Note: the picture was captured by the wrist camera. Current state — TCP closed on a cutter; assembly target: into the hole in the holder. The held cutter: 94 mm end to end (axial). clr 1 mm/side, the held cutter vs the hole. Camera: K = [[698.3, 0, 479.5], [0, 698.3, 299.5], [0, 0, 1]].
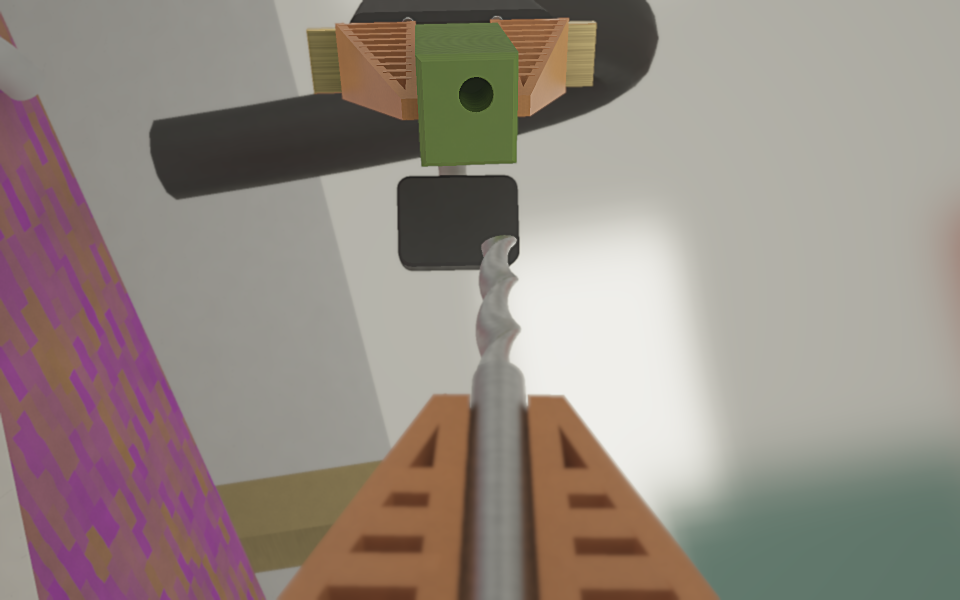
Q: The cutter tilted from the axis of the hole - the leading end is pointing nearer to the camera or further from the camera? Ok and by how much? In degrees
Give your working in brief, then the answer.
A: If it were straight, the cutter would be seen about 25° from end-on
It's seen about 22° from end-on
Its back end leans 25 - 22 = 3° nearer to the camera, so its leading end points further from the camera
So: further, 3 deg
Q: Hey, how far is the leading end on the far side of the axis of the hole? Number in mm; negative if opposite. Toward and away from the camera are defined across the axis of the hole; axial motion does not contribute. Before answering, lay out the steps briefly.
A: Leading end at [498, 243], hole at [476, 95]
Gap along the axis ≈ 62.5 mm
Pushed straight in, it lands at [476, 152]
Its miss has a component of 55.1 px further from the camera
Scale that way ≈ 3.52 px/mm
Offset = 55.1 / 3.52 = 15.7 mm
So: 15.7
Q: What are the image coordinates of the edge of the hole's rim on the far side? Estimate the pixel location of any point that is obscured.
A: [480, 111]
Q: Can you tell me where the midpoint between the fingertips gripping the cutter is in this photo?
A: [498, 411]
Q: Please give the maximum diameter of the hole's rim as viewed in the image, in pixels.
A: 35 px
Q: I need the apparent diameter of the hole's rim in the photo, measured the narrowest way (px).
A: 34 px
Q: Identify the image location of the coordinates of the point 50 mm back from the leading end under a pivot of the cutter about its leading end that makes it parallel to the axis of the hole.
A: [534, 385]
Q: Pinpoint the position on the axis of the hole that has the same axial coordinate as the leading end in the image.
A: [499, 168]
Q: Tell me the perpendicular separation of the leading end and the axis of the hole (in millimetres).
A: 16.2 mm
